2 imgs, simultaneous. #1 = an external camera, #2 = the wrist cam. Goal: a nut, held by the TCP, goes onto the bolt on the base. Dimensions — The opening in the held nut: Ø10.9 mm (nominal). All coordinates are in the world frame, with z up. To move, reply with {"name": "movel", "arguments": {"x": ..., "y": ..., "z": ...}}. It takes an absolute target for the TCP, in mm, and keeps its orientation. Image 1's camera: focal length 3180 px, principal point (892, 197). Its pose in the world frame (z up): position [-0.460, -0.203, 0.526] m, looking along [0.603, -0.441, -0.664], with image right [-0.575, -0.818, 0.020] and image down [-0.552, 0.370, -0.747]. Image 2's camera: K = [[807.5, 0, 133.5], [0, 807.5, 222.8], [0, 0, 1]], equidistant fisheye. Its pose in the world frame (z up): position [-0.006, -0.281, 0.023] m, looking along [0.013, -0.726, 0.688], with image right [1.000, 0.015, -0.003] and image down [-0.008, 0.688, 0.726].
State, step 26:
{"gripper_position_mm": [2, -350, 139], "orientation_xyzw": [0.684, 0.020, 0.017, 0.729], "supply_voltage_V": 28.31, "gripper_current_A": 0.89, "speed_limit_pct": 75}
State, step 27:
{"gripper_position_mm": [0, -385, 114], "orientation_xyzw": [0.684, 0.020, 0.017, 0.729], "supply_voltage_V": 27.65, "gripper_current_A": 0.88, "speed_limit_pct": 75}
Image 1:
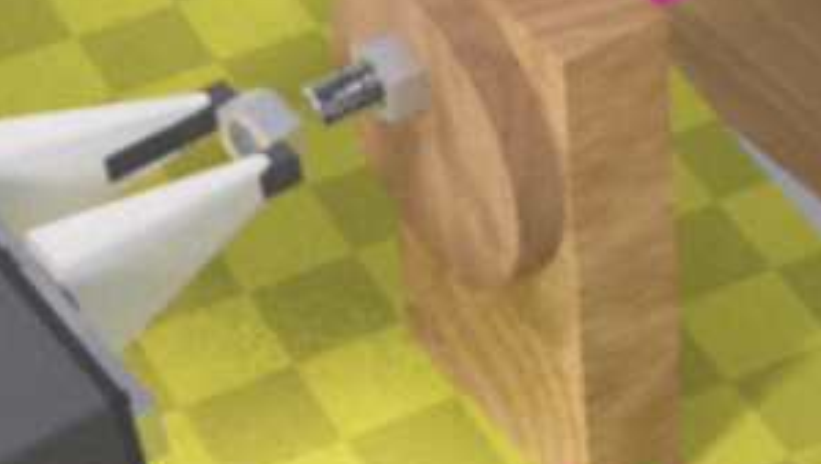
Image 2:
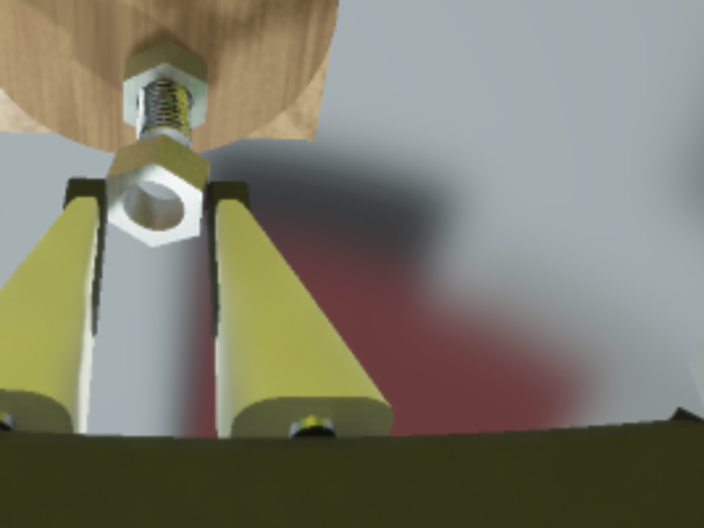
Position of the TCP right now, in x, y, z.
[0, -385, 114]
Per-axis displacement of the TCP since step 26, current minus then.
[-2, -35, -25]
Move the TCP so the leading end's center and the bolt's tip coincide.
{"name": "movel", "arguments": {"x": 0, "y": -392, "z": 114}}
